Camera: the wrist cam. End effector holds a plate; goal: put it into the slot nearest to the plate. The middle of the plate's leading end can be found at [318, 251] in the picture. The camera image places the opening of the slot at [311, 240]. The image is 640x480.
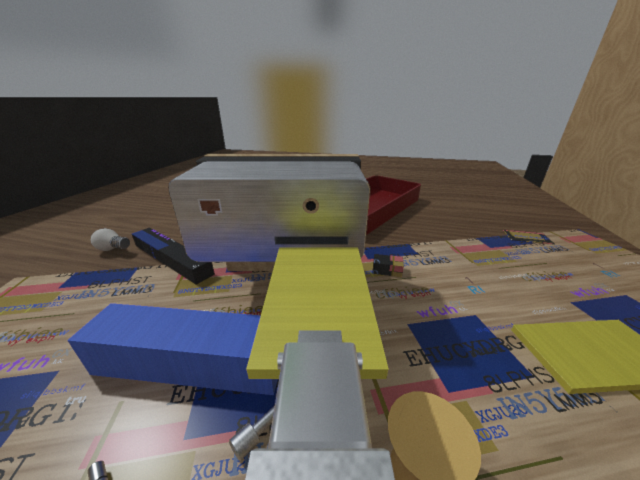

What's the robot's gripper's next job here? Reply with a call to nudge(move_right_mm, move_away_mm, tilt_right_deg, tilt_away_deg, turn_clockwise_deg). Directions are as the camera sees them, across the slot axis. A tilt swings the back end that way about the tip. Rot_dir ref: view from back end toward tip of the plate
nudge(-5.1, 0.0, 0, 0, 0)

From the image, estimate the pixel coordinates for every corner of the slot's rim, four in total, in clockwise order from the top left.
[274, 236], [348, 236], [348, 244], [275, 244]

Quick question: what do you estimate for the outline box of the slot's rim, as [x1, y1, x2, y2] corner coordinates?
[274, 236, 348, 244]

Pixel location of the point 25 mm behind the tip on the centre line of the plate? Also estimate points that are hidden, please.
[318, 273]

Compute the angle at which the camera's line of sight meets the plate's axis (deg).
31

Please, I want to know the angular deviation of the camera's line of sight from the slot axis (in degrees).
29

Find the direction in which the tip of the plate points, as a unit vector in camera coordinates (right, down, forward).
[0.00, -0.48, 0.88]

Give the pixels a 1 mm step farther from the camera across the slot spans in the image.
1.2

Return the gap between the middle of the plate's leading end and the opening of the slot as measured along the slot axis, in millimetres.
14.4

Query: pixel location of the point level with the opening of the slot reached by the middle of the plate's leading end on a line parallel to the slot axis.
[318, 240]

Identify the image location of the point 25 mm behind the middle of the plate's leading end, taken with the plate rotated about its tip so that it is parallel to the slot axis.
[318, 273]
